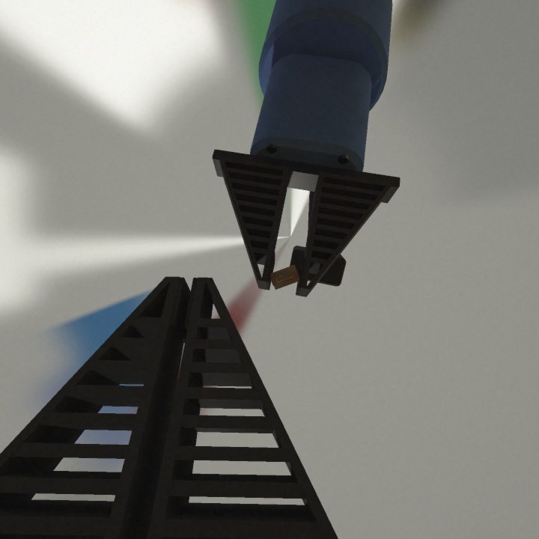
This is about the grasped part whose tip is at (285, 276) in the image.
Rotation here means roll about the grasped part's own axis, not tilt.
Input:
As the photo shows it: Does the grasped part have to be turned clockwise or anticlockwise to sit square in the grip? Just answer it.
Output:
Clockwise
